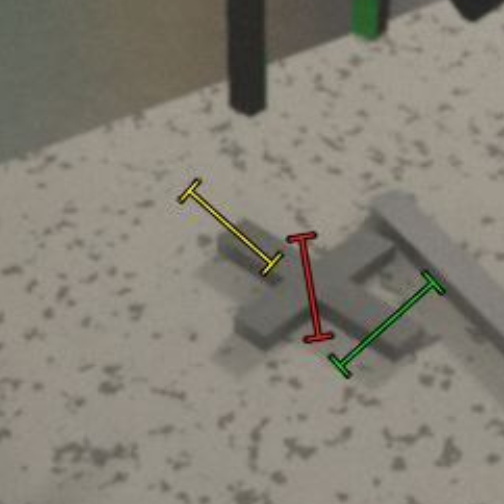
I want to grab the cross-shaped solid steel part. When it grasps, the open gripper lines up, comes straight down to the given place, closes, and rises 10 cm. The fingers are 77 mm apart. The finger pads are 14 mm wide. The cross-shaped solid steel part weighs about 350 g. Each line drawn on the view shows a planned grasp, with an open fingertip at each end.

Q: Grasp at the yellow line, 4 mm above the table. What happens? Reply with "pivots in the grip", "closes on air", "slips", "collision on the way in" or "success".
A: collision on the way in
